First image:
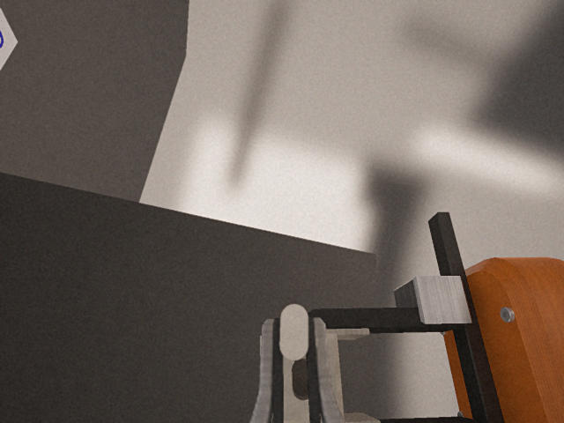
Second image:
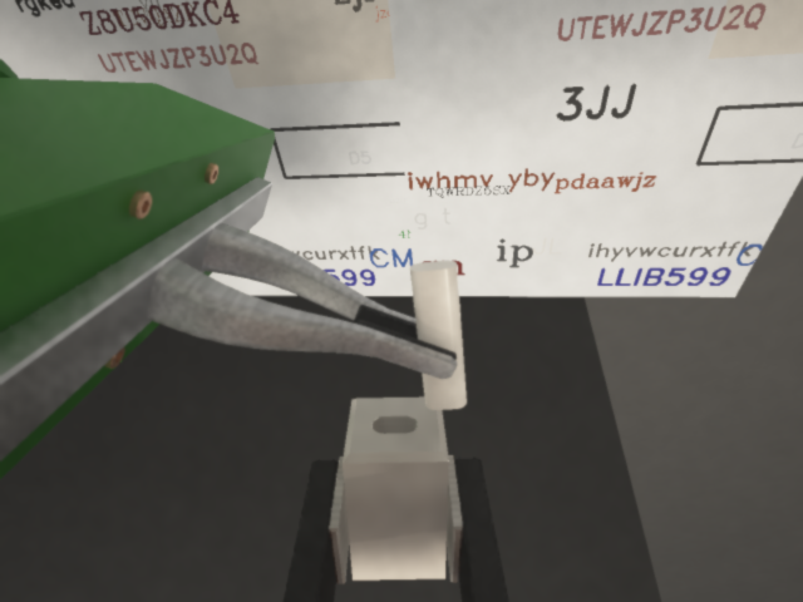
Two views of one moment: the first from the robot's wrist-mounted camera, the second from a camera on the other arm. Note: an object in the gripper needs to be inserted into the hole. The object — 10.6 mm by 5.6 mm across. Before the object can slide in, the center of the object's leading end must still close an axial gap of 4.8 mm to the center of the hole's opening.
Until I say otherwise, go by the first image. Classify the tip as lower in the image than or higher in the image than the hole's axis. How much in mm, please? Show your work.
Tip at (293, 331), hole at (302, 378)
Gap along the axis ≈ 4.8 mm
Pushed straight in, it lands at (293, 332)
Its miss has a component of 46.2 px toward the top of the picture
Scale that way ≈ 3.47 px/mm
Offset = 46.2 / 3.47 = 13.3 mm
Answer: Higher, 13.3 mm
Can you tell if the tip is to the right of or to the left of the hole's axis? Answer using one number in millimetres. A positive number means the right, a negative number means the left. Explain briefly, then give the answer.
Tip at (293, 331), hole at (302, 378)
Gap along the axis ≈ 4.8 mm
Pushed straight in, it lands at (293, 332)
Its miss has a component of 8.5 px to the left
Scale that way ≈ 3.18 px/mm
Offset = 8.5 / 3.18 = 2.7 mm
Answer: -2.7
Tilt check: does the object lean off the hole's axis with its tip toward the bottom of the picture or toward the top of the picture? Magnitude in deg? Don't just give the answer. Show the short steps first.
Tip at (293, 331)
30 mm back along its center line: (294, 331)
If it were straight, that would be at (293, 317)
The difference has a component of 14.0 px toward the bottom of the picture
At about 4.66 px/mm, that's 14.0 / 4.66 = 3.0 mm
Its back end leans asin(3.0 / 30) = 6° that way, so its tip points toward the top of the picture
Answer: Up, 6°
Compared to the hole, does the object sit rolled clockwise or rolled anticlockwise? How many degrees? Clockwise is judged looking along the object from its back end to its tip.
Clockwise, 3°
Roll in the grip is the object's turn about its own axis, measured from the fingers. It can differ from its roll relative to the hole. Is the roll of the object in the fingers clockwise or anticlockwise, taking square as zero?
Clockwise
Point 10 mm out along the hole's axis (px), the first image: (303, 379)
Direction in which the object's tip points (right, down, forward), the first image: [0.01, 0.34, 0.94]
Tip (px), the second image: (446, 402)
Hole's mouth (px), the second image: (394, 424)
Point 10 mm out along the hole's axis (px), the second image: (393, 392)
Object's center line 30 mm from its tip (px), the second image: (436, 297)
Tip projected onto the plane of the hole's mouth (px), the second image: (445, 417)
